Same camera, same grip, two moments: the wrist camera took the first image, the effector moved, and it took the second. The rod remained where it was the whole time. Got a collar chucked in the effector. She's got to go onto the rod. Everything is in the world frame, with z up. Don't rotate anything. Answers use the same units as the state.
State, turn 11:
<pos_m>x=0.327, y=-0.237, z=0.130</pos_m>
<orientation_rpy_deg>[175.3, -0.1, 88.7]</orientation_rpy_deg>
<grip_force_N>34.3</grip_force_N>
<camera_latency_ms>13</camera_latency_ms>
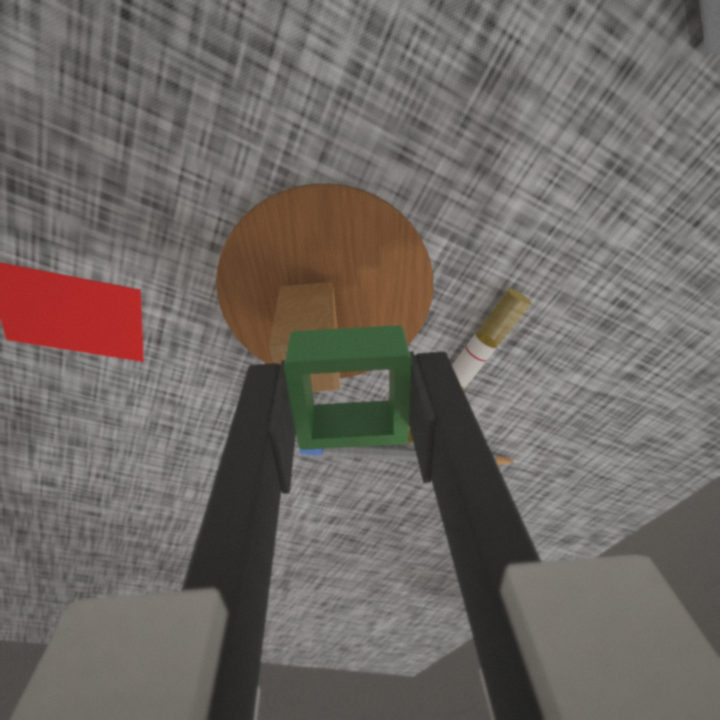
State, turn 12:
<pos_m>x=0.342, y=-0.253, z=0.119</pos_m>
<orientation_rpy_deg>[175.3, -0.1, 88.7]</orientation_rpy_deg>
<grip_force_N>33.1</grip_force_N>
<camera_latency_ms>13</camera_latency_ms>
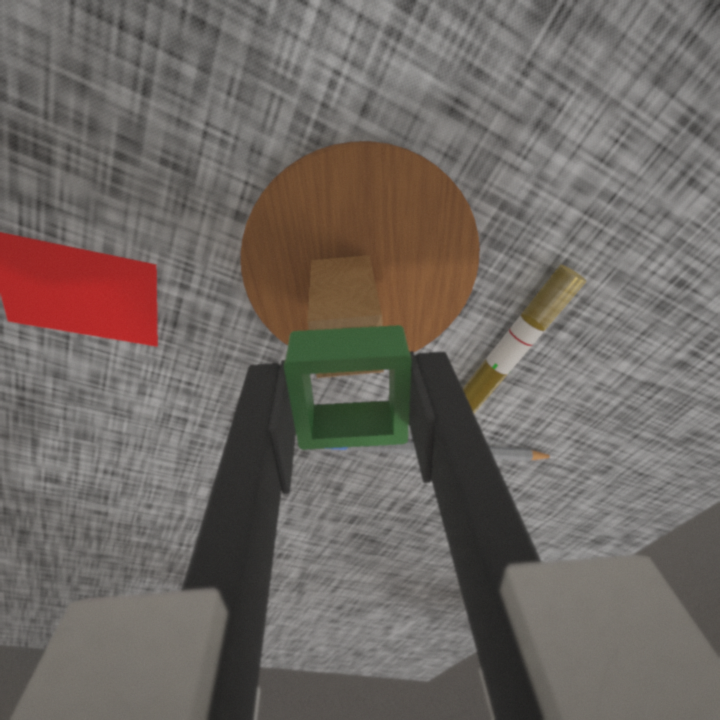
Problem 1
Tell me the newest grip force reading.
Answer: 33.1 N
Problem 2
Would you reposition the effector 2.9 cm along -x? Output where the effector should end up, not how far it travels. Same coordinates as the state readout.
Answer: x=0.313, y=-0.253, z=0.119
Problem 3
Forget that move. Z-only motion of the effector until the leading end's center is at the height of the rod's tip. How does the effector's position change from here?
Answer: x=0.000, y=0.000, z=-0.010
